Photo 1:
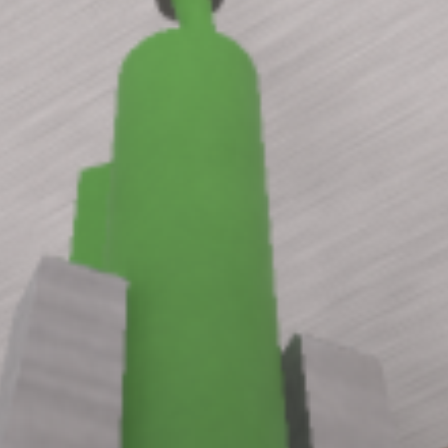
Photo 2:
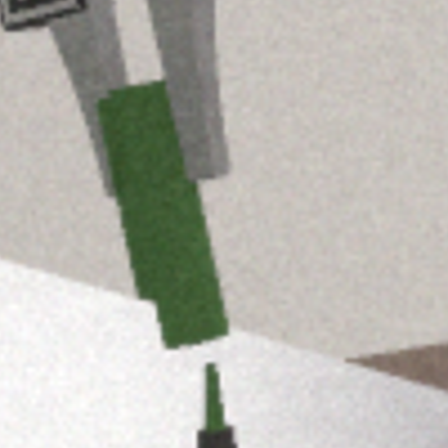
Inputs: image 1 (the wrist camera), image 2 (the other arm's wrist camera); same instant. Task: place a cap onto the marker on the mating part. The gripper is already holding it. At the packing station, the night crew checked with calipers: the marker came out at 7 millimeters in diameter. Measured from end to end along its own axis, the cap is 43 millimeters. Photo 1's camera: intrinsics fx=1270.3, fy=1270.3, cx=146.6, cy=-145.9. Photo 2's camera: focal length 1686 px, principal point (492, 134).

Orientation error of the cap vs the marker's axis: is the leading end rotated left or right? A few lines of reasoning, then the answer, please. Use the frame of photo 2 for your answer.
Leading end at (197, 341)
30 mm back along its center line: (158, 163)
If it were straight, that would be at (183, 160)
The difference has a component of 25.3 px left
At about 6.19 px/mm, that's 25.3 / 6.19 = 4.1 mm
Its back end leans asin(4.1 / 30) = 8° that way, so its leading end points right
Final answer: right
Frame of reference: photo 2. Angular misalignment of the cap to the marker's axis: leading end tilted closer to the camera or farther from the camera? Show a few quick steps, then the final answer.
If it were straight, the cap would be seen about 80° from end-on
It's seen about 84° from end-on
Its back end leans 84 - 80 = 4° farther from the camera, so its leading end points closer to the camera
Final answer: closer
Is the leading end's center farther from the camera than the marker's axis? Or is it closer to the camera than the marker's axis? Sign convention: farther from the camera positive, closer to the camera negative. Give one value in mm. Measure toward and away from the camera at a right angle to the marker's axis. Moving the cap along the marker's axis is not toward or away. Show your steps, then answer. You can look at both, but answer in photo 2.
Photo 2: leading end at (197, 341), marker at (210, 364)
Photo 1: leading end at (188, 82), marker at (209, 72)
Let g be the gap along the axis, d the offset away from photo 2's camera, and s the offset to the right in photo 2
s ≈ -1.9 mm
In photo 2 it looks 3.9 mm out along the axis: 0.98 g + 0.18 d = 3.9
In photo 1 it looks 0.3 mm out along the axis: 0.65 g - 0.76 d + 0.01 s = 0.3
Solving: g = 3.5 mm, d = 2.6 mm
Final answer: 2.6
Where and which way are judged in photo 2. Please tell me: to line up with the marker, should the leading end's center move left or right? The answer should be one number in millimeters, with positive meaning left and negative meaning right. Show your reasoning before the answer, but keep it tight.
Leading end at (197, 341), marker at (210, 364)
Gap along the axis ≈ 3.5 mm
Pushed straight on, it lands at (198, 362)
Its miss has a component of 11.6 px left
Scale that way ≈ 6.18 px/mm
Offset = 11.6 / 6.18 = 1.9 mm
Final answer: -1.9
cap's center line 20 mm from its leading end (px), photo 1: (188, 273)
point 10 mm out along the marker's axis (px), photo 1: (231, 157)
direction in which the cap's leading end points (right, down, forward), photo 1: [0.03, -0.46, 0.89]
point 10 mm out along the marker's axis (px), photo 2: (206, 303)
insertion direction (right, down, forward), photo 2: [0.06, 1.00, 0.06]
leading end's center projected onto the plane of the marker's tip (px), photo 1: (181, 55)
